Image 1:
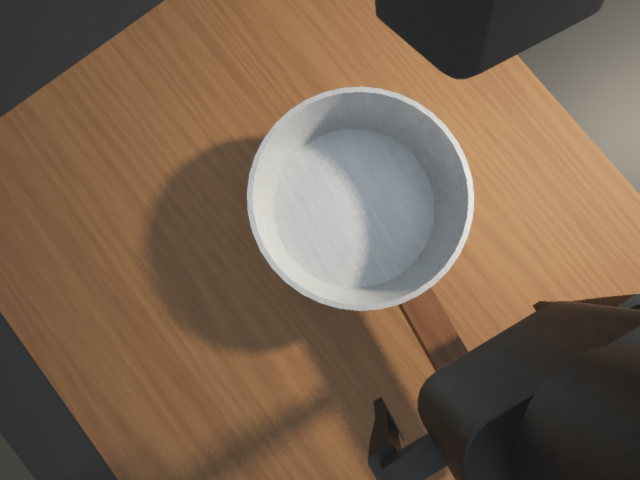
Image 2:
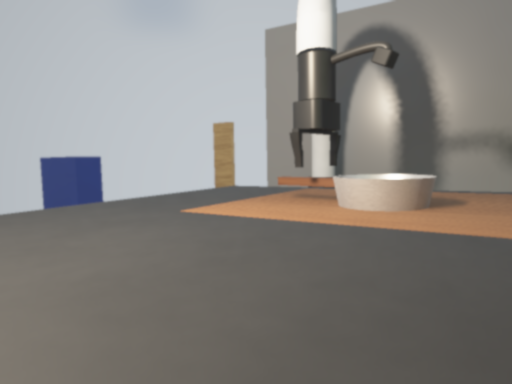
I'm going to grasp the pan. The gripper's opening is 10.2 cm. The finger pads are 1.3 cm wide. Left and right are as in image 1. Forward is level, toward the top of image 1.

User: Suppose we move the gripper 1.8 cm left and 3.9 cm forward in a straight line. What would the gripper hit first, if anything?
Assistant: Nothing
